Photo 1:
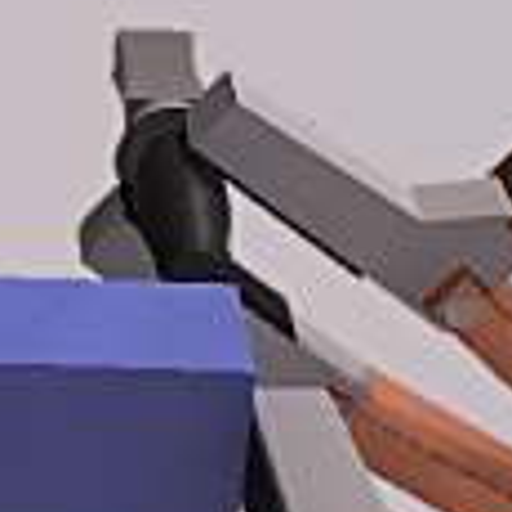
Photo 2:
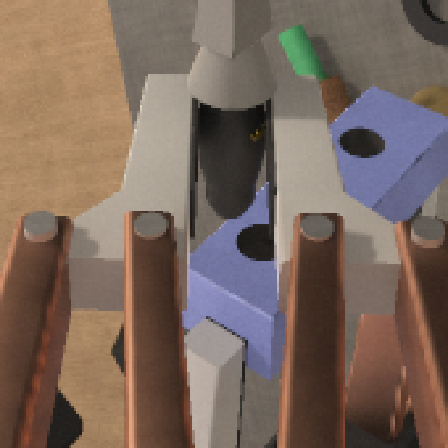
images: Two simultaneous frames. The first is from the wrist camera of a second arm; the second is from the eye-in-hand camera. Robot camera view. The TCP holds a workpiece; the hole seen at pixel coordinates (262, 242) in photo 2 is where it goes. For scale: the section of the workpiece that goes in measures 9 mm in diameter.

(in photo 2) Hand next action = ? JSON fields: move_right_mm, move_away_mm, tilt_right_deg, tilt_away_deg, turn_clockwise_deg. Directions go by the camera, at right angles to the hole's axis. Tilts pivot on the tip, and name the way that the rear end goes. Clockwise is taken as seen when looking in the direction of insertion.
{"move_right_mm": 6.1, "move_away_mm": 12.0, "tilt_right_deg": 0, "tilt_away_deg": 0, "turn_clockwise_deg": 0}
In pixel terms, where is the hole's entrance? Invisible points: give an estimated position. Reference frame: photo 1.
(88, 352)
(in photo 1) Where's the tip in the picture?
(195, 273)
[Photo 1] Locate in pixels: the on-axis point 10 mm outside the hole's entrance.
(84, 300)
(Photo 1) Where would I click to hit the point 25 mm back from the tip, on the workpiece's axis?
(174, 168)
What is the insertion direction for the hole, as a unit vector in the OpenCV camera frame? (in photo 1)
[-0.06, 0.47, -0.88]
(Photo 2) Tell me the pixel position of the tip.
(230, 207)
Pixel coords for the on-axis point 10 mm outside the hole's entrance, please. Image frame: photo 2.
(263, 203)
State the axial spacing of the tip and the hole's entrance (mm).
19.4
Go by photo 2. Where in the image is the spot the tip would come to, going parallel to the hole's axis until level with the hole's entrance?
(228, 287)
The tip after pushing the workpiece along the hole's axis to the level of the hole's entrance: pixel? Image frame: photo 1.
(214, 370)
